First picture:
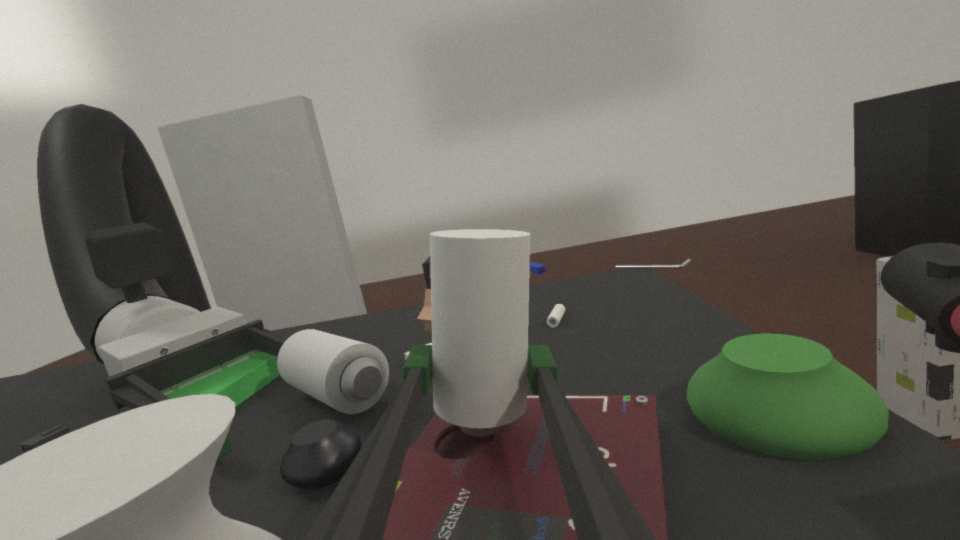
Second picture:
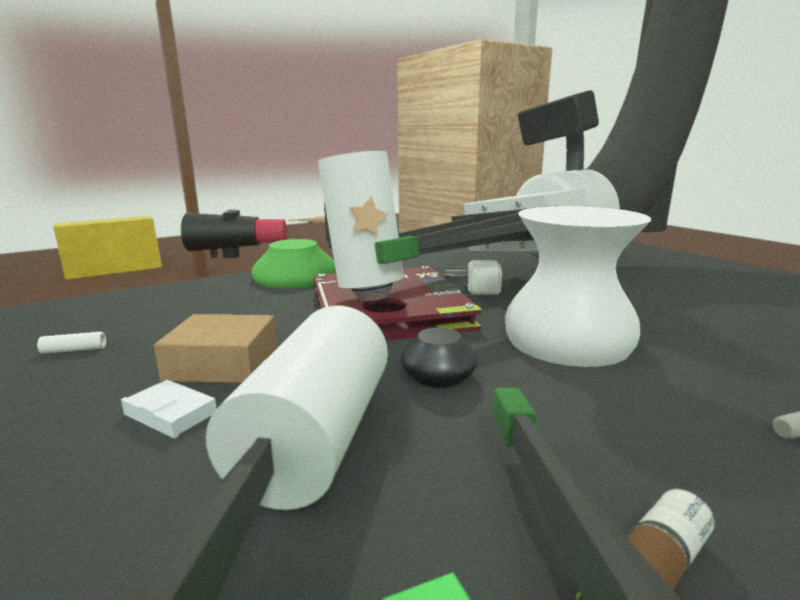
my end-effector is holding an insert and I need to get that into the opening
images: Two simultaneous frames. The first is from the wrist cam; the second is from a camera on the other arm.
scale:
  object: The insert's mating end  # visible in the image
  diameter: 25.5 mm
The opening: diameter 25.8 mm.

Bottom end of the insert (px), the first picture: (480, 425)
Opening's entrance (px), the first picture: (464, 438)
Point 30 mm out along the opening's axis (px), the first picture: (450, 375)
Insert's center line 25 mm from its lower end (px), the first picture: (480, 371)
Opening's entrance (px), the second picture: (384, 304)
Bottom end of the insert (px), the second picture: (373, 297)
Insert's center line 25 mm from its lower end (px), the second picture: (367, 257)
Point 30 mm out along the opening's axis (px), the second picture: (383, 256)
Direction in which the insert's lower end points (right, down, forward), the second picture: [0.14, 0.97, 0.18]
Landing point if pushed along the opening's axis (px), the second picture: (373, 302)
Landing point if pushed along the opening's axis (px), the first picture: (481, 431)
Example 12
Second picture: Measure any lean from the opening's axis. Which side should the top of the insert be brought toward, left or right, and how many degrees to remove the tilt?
Right, 7°
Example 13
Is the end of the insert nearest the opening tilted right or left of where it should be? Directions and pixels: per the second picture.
right
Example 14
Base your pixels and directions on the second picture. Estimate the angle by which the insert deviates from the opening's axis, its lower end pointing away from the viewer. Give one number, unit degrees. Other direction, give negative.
-9
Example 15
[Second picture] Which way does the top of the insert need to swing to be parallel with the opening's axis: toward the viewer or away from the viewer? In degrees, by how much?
9° toward
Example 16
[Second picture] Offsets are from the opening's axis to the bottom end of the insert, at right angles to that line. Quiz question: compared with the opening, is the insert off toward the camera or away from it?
Away from it
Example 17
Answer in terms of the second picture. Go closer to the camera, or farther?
Closer.
